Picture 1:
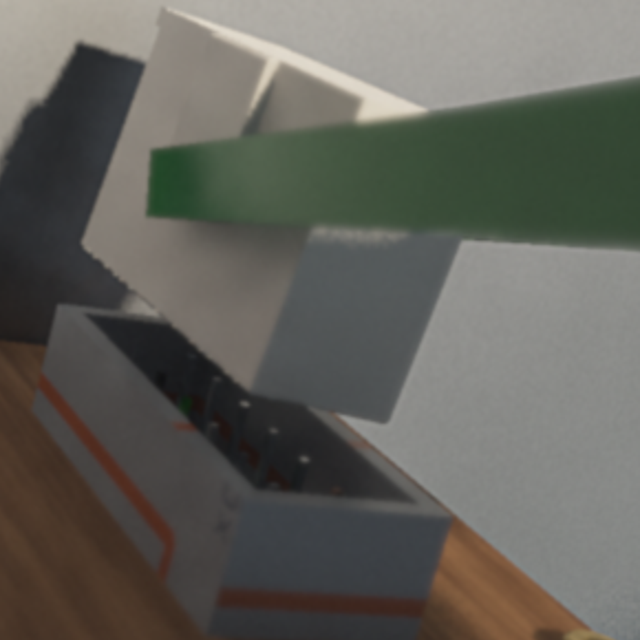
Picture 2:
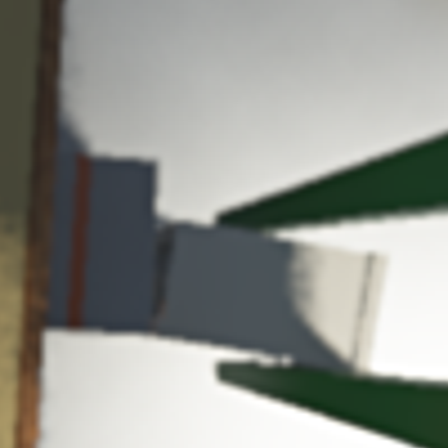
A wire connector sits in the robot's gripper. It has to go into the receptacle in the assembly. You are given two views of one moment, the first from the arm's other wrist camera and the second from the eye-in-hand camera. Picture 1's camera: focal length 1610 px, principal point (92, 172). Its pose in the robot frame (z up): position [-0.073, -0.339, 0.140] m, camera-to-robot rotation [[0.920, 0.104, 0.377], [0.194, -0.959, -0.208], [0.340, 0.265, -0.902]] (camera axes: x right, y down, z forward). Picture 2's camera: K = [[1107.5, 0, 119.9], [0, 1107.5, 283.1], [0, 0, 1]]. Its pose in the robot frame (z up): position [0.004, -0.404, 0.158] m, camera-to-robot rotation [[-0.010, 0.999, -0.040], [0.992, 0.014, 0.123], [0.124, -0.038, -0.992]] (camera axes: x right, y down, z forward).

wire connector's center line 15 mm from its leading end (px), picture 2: (250, 299)
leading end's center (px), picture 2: (143, 281)
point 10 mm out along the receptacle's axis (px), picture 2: (206, 265)
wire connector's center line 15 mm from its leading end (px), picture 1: (275, 181)
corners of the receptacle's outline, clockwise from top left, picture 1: (82, 312), (217, 330), (420, 504), (255, 490)
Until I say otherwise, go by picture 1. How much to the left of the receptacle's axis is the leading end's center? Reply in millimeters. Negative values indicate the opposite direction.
3.0
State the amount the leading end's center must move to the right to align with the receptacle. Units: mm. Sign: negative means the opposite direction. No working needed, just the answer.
3.0
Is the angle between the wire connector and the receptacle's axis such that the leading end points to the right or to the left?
left
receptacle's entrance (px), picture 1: (234, 398)
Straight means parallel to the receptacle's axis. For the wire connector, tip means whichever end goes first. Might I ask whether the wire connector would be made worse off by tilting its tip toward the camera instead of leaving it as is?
Yes
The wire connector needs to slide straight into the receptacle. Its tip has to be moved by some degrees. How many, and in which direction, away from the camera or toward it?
3 degrees, away from the camera.
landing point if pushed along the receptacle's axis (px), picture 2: (118, 279)
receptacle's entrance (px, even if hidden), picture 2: (128, 260)
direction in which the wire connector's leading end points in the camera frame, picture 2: [-0.98, -0.17, -0.11]
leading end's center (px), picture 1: (219, 327)
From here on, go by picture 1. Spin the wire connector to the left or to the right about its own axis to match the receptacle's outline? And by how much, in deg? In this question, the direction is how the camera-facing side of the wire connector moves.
1° left
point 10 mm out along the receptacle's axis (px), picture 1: (262, 294)
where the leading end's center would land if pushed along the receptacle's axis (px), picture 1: (210, 361)
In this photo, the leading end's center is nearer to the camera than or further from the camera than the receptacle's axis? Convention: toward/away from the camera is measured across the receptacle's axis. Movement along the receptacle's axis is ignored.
further
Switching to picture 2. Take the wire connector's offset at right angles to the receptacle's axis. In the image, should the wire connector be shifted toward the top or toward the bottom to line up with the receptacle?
Toward the top
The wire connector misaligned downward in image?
Yes
